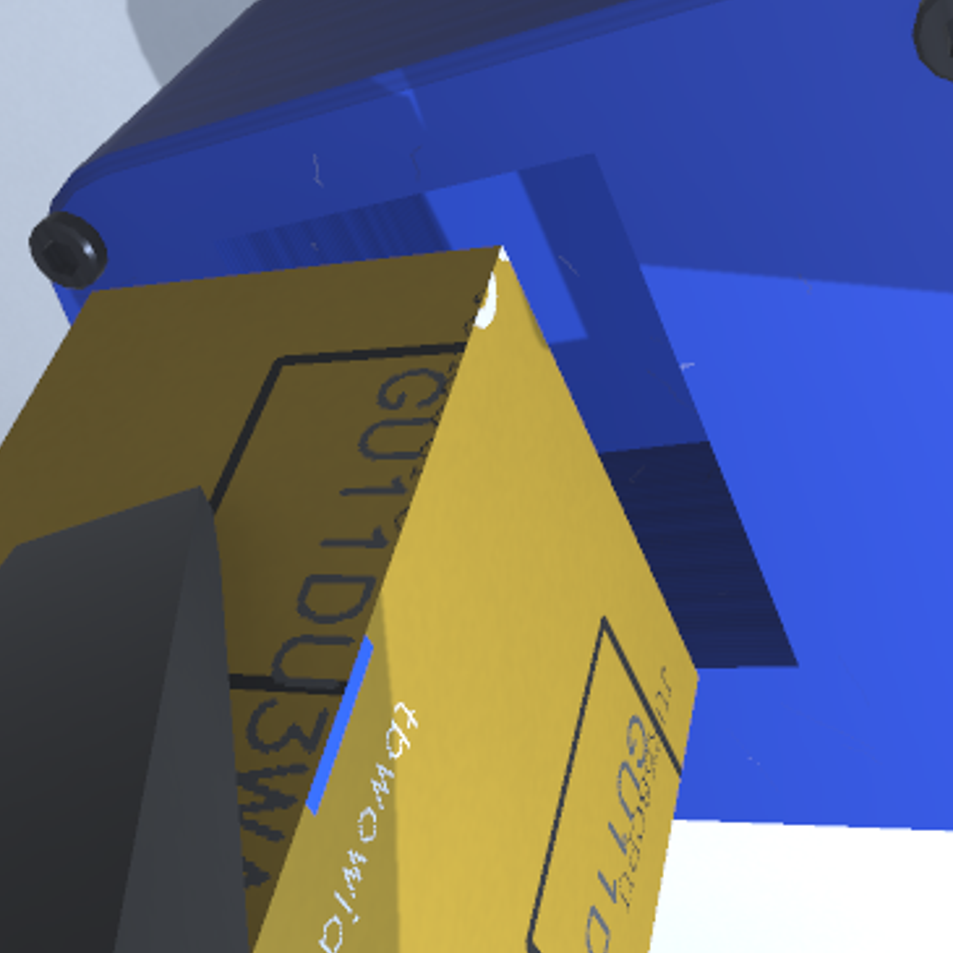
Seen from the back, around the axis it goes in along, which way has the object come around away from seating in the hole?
Clockwise

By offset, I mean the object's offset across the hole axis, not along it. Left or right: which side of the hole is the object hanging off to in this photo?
left

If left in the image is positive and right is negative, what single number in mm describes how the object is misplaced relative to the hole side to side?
+5 mm

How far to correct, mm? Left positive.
-5 mm

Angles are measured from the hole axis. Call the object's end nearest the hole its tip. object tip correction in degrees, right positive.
7.3

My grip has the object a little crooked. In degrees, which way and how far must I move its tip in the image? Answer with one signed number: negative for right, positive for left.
-7.3°

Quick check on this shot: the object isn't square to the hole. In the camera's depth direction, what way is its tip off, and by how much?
Toward the camera, 8.6°

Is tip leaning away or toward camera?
toward
